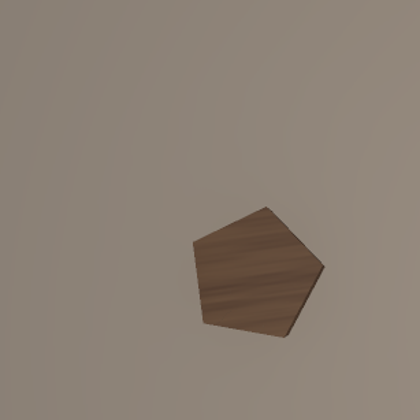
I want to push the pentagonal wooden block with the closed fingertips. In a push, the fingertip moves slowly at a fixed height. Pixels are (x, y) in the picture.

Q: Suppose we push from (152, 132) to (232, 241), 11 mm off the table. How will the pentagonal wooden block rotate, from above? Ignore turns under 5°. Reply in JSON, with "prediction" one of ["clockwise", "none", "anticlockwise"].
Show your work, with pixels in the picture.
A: In the picture, it goes mostly down.
The center of mass is at (257, 275).
The push's line passes through the center of mass.
Pushing down, through the center of mass, slides it with almost no turn.
Answer: {"prediction": "none"}
